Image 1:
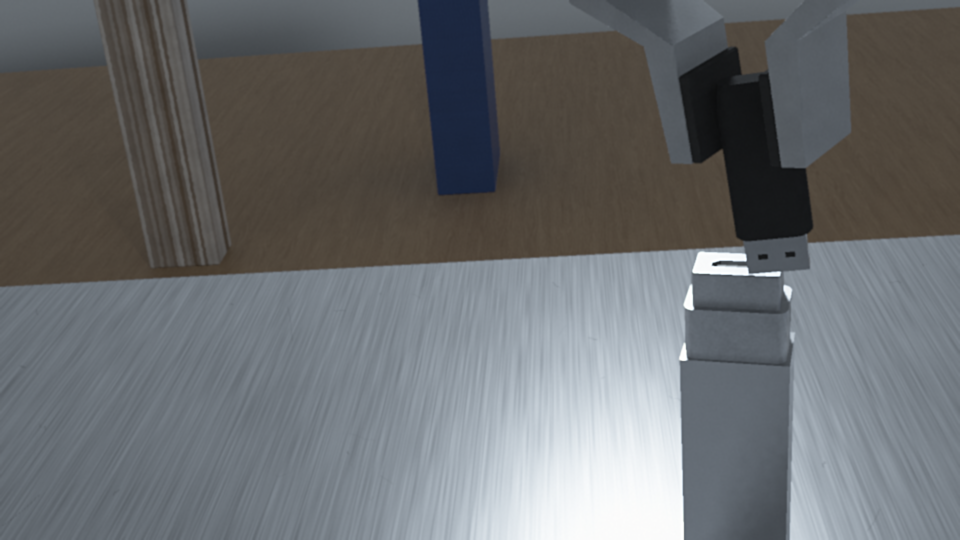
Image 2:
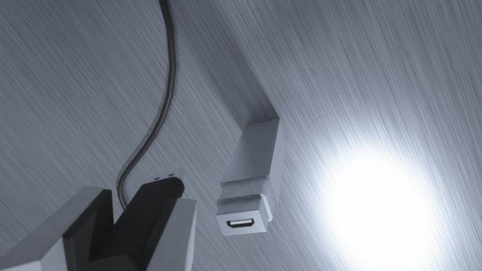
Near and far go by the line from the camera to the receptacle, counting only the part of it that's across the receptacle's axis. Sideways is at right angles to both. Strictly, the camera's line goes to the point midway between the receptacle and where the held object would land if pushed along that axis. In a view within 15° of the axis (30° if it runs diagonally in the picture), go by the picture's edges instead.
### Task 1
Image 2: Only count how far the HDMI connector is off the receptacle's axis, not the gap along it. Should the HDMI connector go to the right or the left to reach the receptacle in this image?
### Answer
The right
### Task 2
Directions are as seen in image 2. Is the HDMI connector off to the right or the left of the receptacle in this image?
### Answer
The left
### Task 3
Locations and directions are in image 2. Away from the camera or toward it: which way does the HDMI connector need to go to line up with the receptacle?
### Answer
away
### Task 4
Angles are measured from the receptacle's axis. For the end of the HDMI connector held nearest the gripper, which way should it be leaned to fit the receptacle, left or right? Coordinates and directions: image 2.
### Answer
left
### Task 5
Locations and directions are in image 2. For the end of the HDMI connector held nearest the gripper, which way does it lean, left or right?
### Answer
right
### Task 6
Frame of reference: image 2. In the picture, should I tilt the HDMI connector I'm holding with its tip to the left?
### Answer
No
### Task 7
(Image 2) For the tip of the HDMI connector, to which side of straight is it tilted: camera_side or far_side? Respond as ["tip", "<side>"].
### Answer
["tip", "far_side"]
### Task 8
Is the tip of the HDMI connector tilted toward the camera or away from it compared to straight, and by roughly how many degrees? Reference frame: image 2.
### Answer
Away from the camera, 5°
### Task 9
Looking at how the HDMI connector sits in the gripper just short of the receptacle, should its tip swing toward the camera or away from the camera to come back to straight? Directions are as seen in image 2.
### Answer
Its tip should swing 5° toward the camera.
